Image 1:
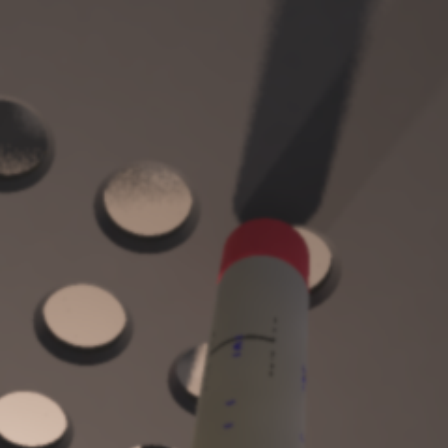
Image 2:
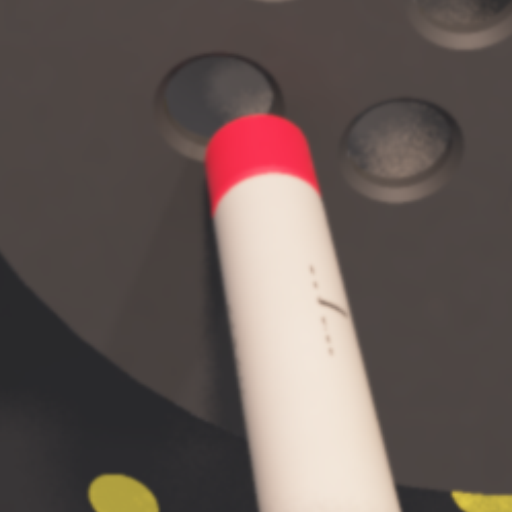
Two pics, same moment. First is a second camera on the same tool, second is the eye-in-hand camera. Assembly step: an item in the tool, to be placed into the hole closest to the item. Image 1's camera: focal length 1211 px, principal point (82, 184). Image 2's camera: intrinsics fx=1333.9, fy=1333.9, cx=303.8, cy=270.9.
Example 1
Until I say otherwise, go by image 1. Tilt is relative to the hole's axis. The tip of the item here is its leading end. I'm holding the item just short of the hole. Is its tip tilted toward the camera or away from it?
Away from the camera.
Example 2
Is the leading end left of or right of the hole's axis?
Left
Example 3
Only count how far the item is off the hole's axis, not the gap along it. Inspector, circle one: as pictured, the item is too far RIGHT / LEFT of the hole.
Left
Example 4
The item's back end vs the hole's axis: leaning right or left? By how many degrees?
Left, 4.7°
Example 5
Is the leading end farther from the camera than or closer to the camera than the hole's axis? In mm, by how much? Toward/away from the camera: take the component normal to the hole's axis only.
Closer, 3.6 mm
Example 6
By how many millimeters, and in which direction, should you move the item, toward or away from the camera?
3.6 mm away from the camera
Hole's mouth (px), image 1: (288, 269)
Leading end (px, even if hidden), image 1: (266, 252)
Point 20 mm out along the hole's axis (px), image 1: (301, 388)
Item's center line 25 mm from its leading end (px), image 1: (252, 394)
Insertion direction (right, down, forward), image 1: [0.09, -0.47, 0.88]
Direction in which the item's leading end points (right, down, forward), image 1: [0.18, -0.42, 0.89]
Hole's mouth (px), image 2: (219, 109)
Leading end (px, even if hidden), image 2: (255, 151)
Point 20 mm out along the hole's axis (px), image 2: (220, 263)
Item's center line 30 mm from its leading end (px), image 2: (310, 418)
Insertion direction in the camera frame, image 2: [-0.06, -0.65, 0.76]
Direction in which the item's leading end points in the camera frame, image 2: [-0.15, -0.67, 0.73]
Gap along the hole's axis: 2.0 mm
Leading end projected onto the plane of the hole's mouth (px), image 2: (254, 137)
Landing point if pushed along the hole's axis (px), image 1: (265, 242)
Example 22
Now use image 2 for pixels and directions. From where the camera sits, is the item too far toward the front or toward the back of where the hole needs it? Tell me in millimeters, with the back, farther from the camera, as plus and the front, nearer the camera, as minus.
+2.9 mm
